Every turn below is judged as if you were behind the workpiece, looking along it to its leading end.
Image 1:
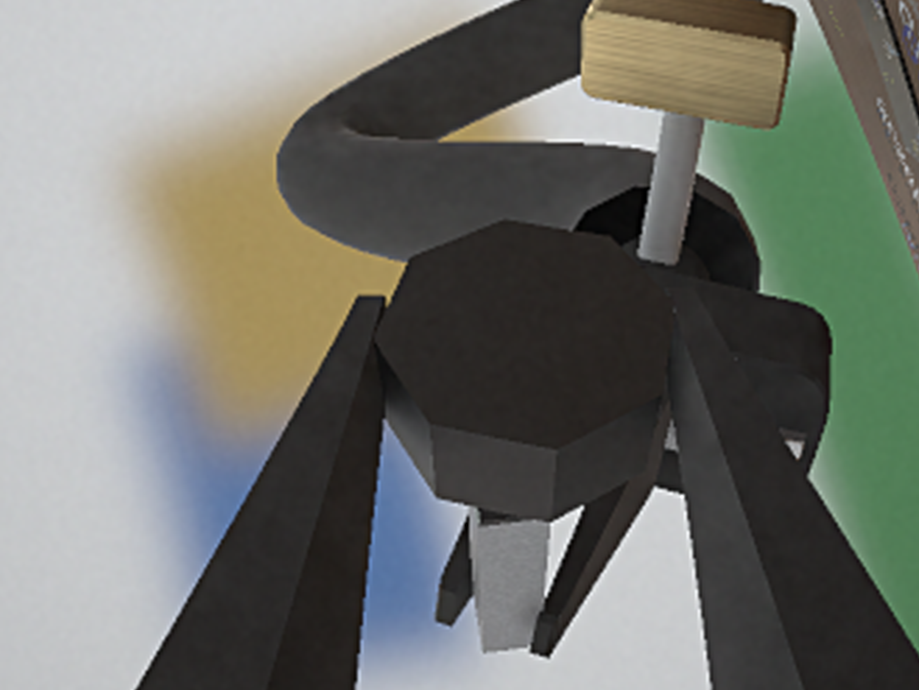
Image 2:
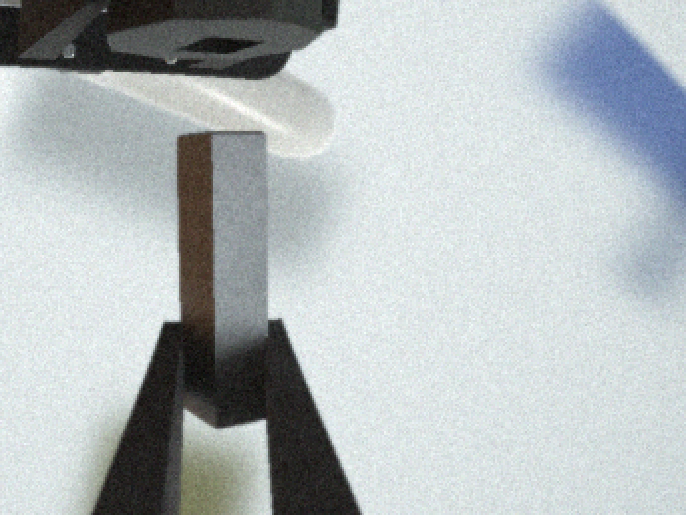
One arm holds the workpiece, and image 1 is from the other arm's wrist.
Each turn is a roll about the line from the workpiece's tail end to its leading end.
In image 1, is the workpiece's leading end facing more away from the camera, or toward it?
toward
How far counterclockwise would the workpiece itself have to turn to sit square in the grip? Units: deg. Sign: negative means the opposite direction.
29
